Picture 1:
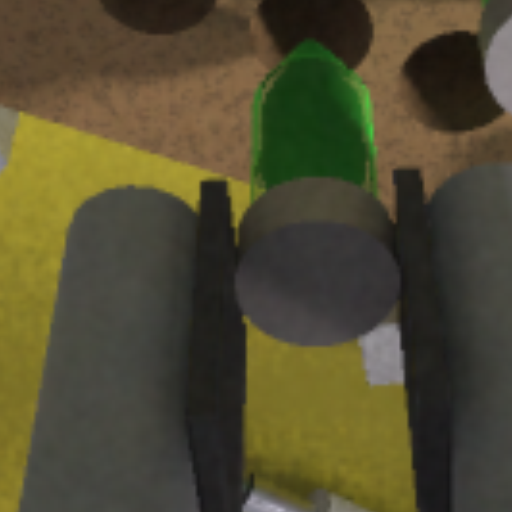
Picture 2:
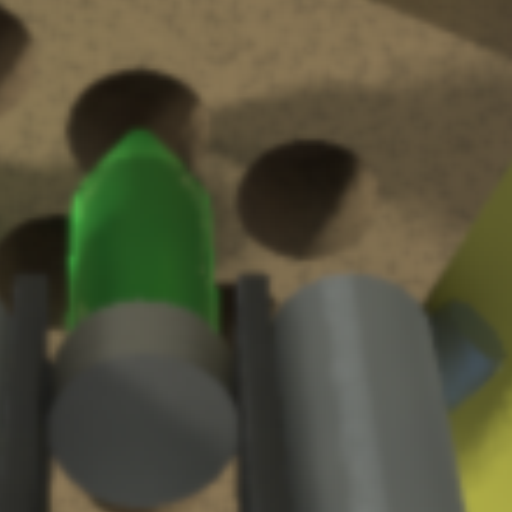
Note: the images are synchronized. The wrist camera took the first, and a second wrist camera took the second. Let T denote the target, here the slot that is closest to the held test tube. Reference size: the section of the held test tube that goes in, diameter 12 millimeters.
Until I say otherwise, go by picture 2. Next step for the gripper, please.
Shift the held test tube 0.5 mm away from the camera. Then push it straight in.

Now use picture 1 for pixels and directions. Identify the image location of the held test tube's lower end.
(309, 52)

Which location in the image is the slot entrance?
(311, 33)

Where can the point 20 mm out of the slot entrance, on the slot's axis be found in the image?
(315, 139)

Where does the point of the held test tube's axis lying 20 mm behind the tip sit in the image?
(313, 161)

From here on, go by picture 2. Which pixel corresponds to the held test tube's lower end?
(141, 144)

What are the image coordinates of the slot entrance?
(138, 131)

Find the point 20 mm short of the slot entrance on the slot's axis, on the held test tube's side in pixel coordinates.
(138, 262)

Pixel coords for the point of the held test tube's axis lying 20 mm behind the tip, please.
(142, 280)

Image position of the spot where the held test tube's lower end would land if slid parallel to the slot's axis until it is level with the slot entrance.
(141, 126)

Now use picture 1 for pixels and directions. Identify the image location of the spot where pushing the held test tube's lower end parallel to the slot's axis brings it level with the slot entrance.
(309, 37)

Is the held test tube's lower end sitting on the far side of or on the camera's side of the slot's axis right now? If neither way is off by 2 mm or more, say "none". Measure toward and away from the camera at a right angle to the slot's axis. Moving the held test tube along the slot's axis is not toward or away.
none

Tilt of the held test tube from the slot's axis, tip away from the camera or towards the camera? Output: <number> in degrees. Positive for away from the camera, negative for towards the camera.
0

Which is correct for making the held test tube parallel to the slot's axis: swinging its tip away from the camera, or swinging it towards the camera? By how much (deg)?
0°
